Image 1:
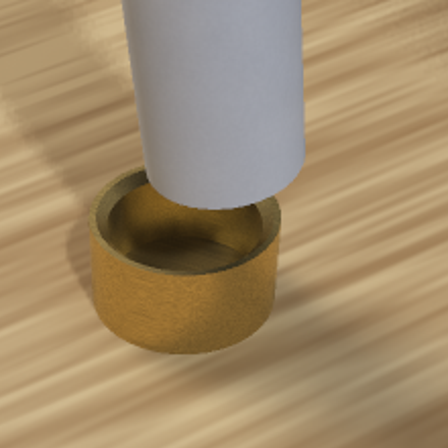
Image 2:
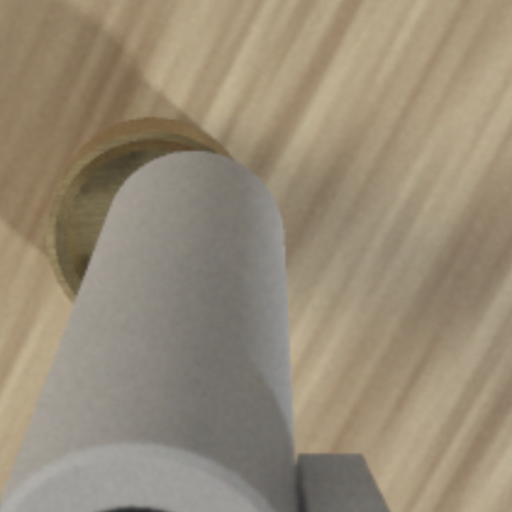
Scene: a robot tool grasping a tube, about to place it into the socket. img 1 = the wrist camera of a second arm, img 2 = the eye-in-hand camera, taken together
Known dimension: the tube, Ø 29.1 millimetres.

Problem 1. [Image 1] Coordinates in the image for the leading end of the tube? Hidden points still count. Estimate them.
(224, 158)
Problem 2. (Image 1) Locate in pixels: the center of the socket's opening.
(184, 215)
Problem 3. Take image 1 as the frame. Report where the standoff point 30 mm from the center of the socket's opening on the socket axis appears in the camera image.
(187, 68)
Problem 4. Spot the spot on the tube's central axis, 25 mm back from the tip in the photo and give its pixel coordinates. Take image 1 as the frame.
(213, 31)
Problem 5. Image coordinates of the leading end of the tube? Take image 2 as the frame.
(194, 238)
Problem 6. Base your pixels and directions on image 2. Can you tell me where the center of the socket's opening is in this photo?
(153, 237)
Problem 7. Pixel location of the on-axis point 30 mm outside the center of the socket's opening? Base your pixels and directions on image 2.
(153, 279)
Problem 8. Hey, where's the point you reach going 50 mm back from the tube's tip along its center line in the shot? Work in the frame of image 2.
(176, 353)
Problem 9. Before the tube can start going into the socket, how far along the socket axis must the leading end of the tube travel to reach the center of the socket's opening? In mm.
13 mm
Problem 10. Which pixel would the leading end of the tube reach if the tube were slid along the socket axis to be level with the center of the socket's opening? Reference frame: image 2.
(191, 222)
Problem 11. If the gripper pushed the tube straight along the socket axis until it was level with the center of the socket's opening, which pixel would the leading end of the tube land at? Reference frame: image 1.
(222, 218)
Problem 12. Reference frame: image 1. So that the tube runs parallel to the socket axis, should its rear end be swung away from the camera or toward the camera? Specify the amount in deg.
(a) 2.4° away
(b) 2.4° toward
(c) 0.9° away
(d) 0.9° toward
a
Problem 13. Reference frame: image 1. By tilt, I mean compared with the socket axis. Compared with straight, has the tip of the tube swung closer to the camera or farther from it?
farther
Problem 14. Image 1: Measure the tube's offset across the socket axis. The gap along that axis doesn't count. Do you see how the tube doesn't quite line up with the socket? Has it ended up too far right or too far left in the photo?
It's ended up too far right.
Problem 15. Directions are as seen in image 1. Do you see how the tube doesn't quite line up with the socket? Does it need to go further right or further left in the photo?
It needs to go further left.
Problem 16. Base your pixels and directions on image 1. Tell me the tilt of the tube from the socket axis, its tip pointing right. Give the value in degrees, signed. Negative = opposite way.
+6.4
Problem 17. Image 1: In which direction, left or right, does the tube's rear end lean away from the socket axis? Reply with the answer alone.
Left
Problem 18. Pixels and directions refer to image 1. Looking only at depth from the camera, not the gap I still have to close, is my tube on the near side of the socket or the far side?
It's on the near side.
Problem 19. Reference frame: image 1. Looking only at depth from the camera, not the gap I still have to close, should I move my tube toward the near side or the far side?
Toward the far side.
